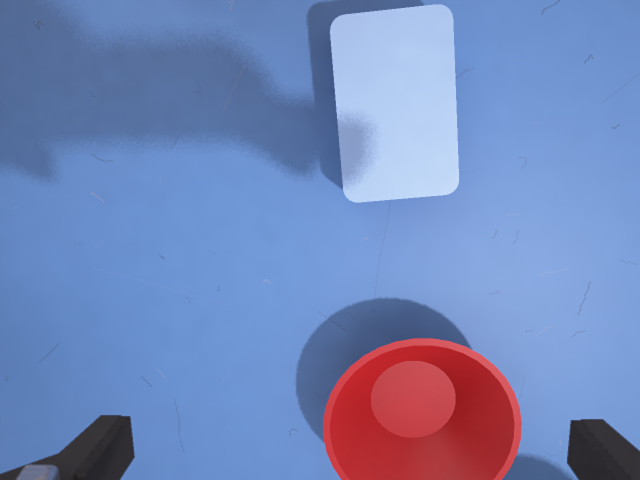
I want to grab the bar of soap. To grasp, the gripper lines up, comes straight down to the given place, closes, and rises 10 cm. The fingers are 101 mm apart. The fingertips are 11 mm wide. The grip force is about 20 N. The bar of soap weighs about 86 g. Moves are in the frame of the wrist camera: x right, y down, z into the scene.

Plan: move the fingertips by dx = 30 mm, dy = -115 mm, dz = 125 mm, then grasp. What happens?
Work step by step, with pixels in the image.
Open fingertips: [290, 100] and [499, 95]
Their height above the table: 6 mm
Way in: clear.
The fingers overlap it by 19 mm from their tips.
Width at the pads: 53 mm
Once gripped, the pads press on it head-on.
Weight: about 86 g
Center of mass: [393, 109], 5 mm horizontally from the middle of where it's gripped
The pads can hold that.
Answer: It's held firmly, and lifts cleanly.
